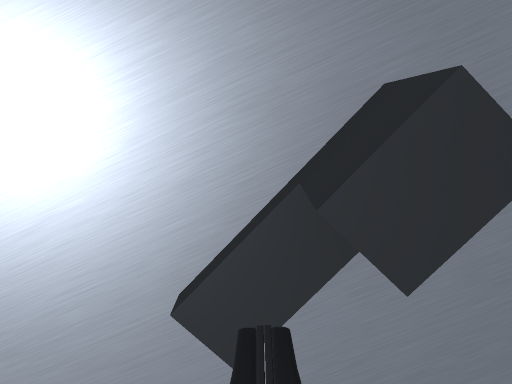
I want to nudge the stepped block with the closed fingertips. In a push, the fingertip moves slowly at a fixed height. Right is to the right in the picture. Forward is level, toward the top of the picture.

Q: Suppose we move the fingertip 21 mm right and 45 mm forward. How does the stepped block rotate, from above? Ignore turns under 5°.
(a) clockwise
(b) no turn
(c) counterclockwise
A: a

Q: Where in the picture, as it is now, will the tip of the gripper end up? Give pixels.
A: (351, 168)

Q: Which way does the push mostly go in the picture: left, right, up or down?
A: up

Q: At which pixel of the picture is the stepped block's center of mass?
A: (349, 205)

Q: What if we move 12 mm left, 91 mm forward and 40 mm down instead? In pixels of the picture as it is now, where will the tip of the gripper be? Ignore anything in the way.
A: (226, 7)

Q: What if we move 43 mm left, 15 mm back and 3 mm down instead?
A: (108, 383)

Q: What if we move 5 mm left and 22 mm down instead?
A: (246, 300)

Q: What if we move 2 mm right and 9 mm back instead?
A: (272, 370)

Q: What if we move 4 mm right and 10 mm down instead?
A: (278, 319)
